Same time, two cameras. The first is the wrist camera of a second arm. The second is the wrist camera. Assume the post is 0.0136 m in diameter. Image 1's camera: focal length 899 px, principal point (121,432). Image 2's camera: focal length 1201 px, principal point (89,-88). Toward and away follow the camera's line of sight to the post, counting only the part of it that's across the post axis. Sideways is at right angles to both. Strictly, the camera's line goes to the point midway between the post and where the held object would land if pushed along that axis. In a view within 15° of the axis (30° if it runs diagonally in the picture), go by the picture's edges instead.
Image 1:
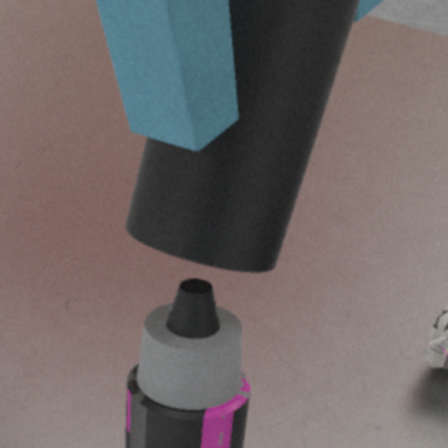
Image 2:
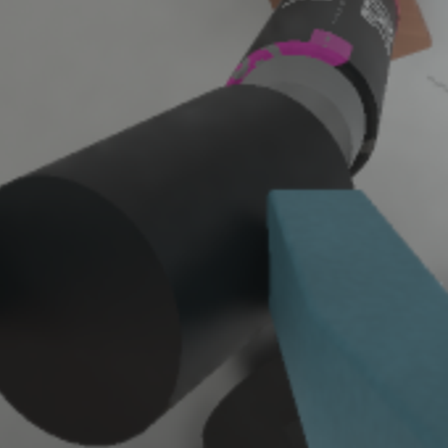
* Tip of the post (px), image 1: (196,286)
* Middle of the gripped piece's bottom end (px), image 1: (199,247)
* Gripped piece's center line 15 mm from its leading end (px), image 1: (235,120)
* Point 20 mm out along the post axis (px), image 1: (208,120)
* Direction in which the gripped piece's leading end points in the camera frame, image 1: [-0.23, 0.89, 0.40]
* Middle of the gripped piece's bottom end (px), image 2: (256,187)
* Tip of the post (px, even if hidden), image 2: (280,162)
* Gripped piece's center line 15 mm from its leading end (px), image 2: (171,241)
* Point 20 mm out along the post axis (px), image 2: (246,247)
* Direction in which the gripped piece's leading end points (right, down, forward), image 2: [0.56, -0.09, 0.82]
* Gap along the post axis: 4 mm
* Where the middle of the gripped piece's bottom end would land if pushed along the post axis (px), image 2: (263,171)
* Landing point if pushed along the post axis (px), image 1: (197,279)
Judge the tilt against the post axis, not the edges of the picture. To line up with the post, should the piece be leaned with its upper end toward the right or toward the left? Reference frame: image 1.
Its upper end should be leaned toward the left.
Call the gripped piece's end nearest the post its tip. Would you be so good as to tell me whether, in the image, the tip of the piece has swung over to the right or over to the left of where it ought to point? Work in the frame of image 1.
It has swung 11° over to the left.
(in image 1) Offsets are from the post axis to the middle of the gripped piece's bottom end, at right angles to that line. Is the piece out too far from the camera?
Yes
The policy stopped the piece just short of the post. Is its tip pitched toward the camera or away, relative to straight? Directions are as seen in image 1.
Its tip is pitched toward the camera.
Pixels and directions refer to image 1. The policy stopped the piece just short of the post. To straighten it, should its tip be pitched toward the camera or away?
Its tip should be pitched away from the camera.
